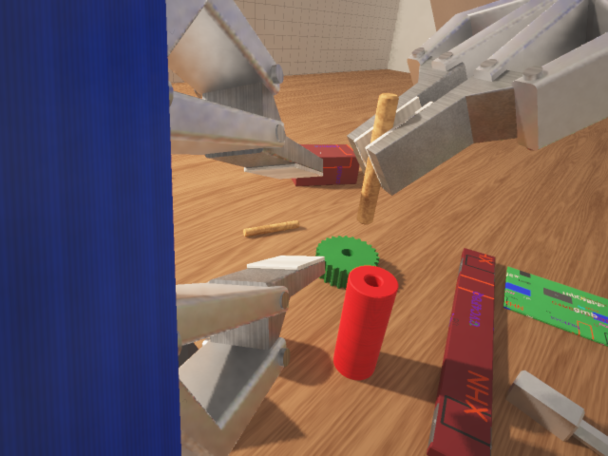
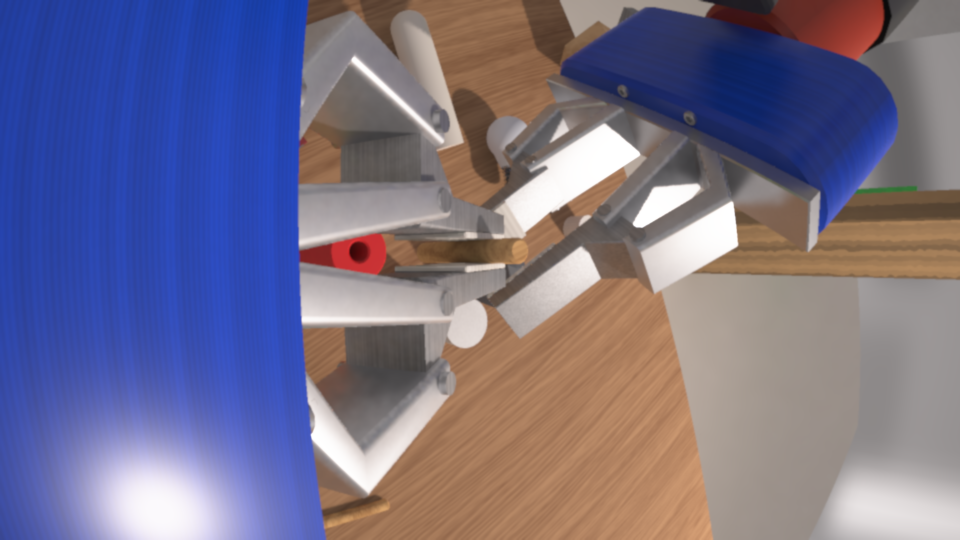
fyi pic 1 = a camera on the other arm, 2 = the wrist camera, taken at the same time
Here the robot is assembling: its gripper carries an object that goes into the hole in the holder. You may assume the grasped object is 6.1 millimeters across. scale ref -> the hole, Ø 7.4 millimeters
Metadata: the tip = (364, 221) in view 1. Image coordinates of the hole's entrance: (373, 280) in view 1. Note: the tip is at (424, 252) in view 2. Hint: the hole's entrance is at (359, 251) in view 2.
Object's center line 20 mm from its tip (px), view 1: (374, 171)
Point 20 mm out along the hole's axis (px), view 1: (382, 241)
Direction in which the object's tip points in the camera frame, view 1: [-0.08, 0.85, 0.52]
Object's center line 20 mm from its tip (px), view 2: (459, 251)
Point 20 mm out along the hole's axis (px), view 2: (381, 250)
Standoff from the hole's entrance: 30.0 mm
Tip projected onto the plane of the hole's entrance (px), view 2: (384, 253)
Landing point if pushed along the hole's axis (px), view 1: (352, 282)
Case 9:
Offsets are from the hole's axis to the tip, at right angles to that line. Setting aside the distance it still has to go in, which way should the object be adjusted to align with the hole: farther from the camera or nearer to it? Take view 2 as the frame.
Nearer
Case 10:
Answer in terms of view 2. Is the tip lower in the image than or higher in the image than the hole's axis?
Lower
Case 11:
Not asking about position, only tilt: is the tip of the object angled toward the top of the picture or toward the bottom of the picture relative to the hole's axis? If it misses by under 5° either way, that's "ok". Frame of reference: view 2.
ok
